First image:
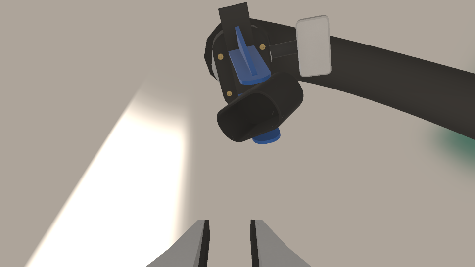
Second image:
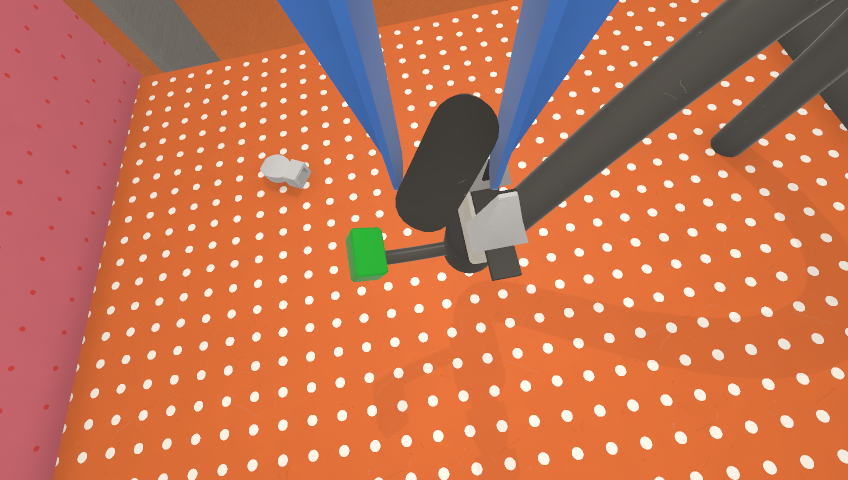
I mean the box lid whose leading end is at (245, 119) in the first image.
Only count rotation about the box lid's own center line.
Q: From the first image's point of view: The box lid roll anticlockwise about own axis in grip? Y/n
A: Yes
